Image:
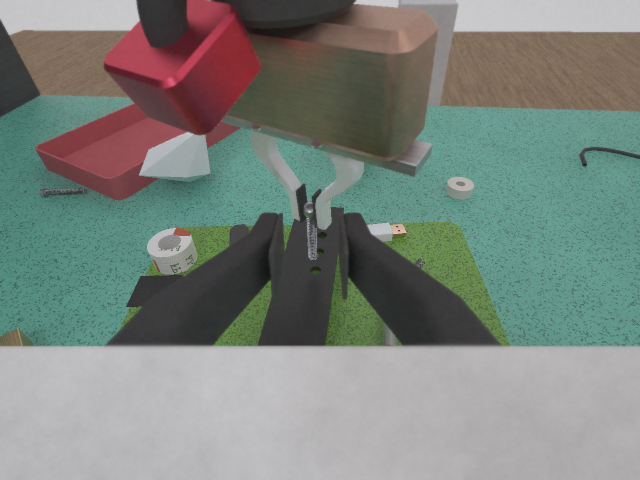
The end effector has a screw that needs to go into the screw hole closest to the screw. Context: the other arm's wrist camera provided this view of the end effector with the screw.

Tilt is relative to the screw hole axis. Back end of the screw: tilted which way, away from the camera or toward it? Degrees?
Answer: Toward the camera, 3°
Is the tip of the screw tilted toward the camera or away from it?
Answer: away
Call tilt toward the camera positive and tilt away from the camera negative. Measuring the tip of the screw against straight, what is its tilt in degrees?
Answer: -3°
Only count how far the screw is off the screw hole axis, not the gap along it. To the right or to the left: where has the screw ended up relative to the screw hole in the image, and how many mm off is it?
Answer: To the left, 1 mm
